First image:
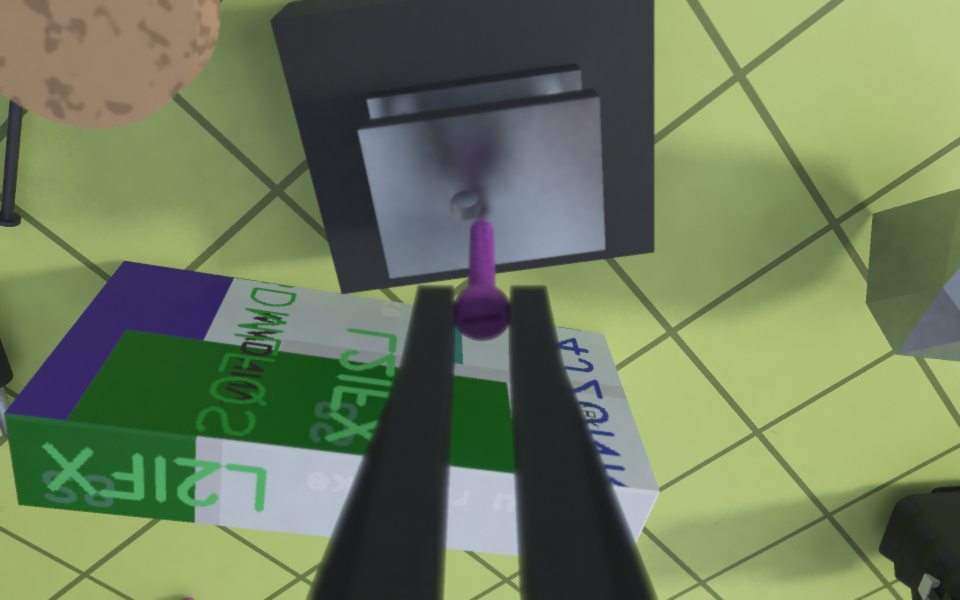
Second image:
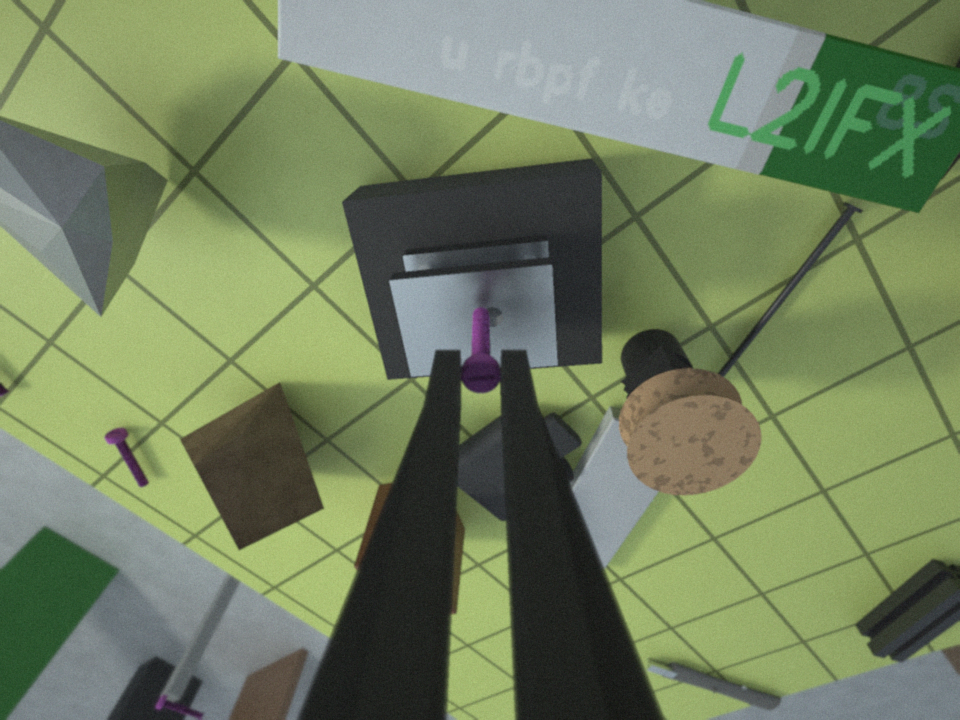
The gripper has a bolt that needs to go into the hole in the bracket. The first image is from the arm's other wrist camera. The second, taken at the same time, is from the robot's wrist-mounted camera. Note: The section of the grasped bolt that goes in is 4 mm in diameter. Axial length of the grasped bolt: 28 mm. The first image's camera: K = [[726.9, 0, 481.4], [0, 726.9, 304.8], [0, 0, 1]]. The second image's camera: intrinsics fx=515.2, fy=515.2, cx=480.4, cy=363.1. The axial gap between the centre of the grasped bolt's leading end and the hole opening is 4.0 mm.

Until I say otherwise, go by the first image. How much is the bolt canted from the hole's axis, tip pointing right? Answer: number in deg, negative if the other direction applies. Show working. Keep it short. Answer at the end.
Tip at (481, 229)
20 mm back along its center line: (481, 290)
If it were straight, that would be at (489, 290)
The difference has a component of 7.4 px left
At about 7.05 px/mm, that's 7.4 / 7.05 = 1.0 mm
Its tail end leans asin(1.0 / 20) = 3° that way, so its tip points right
=> 3
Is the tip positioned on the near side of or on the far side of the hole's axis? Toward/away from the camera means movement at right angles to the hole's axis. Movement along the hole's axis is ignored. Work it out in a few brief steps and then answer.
The first image: tip at (481, 229), hole at (465, 205)
The second image: tip at (480, 314), hole at (492, 317)
Let g be the gap along the axis, d the offset away from the first image's camera, and s the offset to the right in the first image
s ≈ 2.3 mm
In the first image it looks 4.2 mm out along the axis: 0.4 g + 0.92 d - 0.02 s = 4.2
In the second image it looks -0.5 mm out along the axis: 0.44 g - 0.89 d + 0.13 s = -0.5
Solving: g = 4.0 mm, d = 2.9 mm
=> Far side
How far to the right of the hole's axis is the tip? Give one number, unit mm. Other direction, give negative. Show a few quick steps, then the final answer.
Tip at (481, 229), hole at (465, 205)
Gap along the axis ≈ 4.0 mm
Pushed straight in, it lands at (480, 219)
Its miss has a component of 13.4 px right
Scale that way ≈ 5.91 px/mm
Offset = 13.4 / 5.91 = 2.3 mm
=> 2.3
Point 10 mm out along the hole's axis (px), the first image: (467, 231)
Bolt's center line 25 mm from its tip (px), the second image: (480, 370)
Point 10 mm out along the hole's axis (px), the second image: (490, 336)
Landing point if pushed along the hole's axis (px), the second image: (481, 307)
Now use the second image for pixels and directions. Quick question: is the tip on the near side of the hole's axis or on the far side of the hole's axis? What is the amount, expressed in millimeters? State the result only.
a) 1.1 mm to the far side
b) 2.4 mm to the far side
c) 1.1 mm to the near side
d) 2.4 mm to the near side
d
